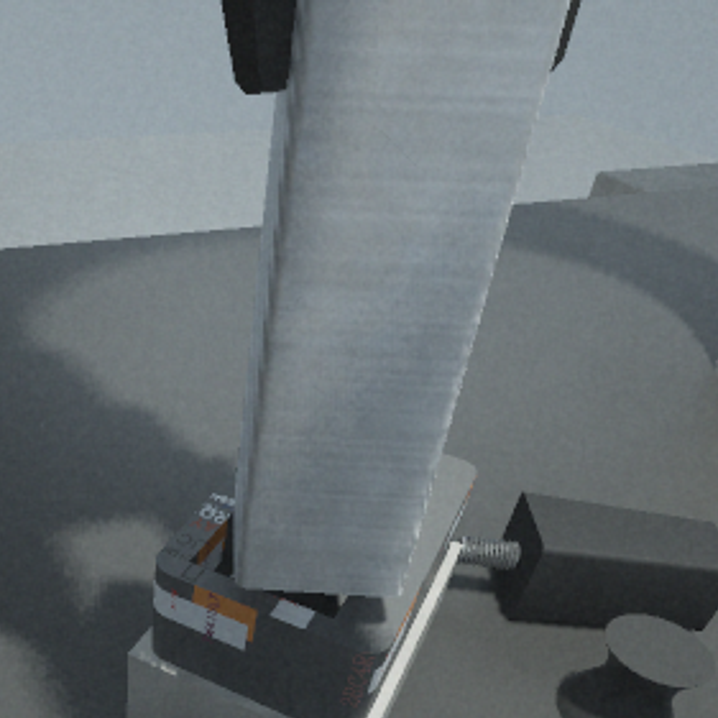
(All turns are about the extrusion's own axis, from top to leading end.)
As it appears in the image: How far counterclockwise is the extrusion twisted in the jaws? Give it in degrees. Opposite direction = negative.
-24

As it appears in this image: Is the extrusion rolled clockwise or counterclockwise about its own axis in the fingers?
Clockwise

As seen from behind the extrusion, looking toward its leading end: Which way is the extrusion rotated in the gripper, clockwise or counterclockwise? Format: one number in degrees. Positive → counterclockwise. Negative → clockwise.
-24

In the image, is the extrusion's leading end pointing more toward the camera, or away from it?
Away

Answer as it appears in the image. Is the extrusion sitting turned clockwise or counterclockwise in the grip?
Clockwise
